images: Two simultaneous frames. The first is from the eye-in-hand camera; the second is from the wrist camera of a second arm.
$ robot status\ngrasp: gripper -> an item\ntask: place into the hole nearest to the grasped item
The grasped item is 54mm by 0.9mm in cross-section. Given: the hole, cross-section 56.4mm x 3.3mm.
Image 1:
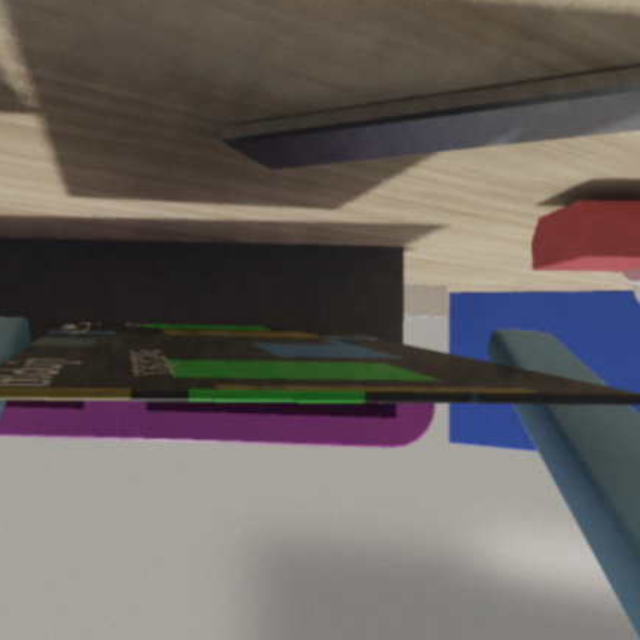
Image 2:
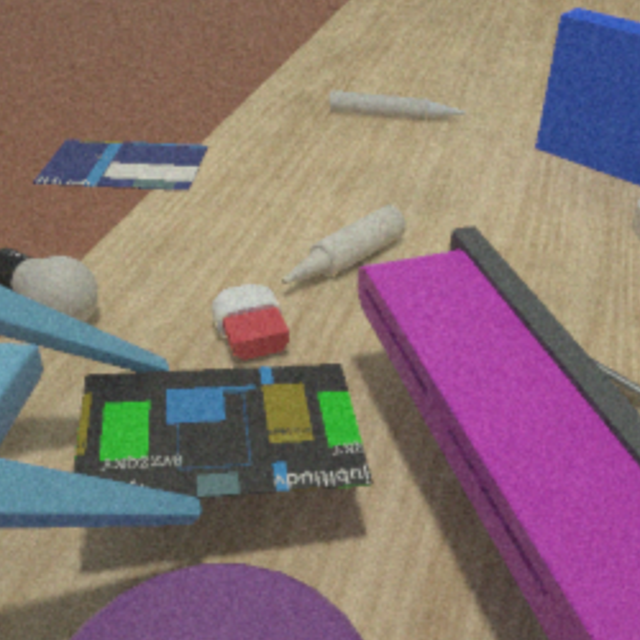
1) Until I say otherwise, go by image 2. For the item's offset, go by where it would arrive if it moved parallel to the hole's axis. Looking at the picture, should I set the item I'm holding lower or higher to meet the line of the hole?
higher
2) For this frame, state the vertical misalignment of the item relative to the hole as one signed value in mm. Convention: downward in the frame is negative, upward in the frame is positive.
-23.7 mm
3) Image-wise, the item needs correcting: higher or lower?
Higher
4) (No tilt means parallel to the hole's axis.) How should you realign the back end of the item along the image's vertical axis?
Tilt it down
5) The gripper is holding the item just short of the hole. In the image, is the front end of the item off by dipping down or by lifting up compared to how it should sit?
down
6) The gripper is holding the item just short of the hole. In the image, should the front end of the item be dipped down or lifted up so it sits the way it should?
up
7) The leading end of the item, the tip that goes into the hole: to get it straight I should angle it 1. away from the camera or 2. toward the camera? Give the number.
1
